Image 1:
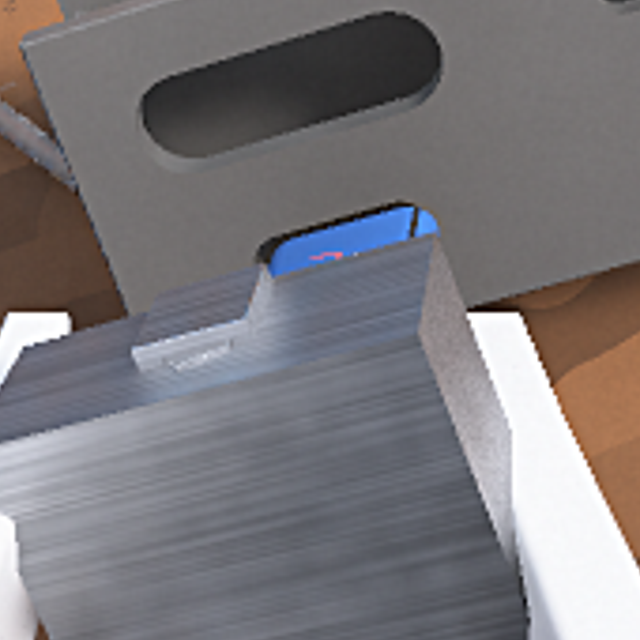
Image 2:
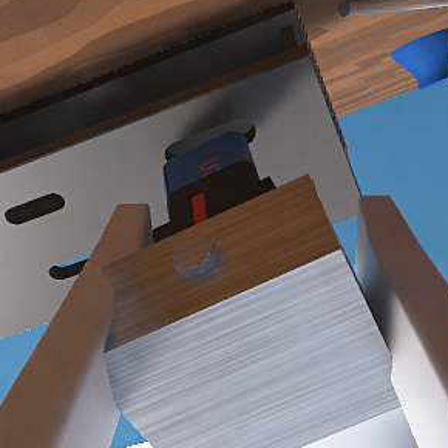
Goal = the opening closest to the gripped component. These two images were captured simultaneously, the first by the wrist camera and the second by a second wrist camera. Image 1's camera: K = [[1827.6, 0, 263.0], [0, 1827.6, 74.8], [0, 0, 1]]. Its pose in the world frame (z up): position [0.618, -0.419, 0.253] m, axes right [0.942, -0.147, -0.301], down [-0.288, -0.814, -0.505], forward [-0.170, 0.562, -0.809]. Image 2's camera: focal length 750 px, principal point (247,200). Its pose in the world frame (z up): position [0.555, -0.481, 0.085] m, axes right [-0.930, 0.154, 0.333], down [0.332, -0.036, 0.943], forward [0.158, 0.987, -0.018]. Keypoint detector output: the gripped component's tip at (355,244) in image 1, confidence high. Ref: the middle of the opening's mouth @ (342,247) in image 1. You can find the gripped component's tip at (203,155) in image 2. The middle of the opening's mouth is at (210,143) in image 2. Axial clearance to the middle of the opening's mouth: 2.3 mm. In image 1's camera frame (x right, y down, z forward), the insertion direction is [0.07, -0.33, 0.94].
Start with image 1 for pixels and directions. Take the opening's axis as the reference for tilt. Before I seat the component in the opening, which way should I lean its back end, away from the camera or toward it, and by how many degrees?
Toward the camera, by 2 degrees.

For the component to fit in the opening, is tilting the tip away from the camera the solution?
Yes

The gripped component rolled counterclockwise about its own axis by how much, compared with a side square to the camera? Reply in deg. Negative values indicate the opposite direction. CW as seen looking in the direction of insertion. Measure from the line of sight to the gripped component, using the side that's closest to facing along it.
33

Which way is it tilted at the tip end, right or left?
right

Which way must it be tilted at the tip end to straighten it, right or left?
left

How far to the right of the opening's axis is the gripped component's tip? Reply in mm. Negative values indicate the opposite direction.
2

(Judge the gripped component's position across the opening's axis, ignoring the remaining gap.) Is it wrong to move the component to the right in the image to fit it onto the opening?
Yes

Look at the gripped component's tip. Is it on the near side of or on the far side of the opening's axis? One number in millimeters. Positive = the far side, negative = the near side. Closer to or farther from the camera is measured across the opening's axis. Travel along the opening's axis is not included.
-1

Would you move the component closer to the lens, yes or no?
No

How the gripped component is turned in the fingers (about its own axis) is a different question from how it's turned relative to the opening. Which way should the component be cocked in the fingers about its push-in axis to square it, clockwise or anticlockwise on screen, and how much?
clockwise, 21°
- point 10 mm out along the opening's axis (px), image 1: (339,284)
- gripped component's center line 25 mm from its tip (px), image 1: (327,350)
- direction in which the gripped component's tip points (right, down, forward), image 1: [0.16, -0.35, 0.92]
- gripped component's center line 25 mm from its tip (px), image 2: (220,223)
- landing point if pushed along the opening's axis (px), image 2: (203,149)
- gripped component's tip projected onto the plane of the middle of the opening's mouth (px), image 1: (355,236)
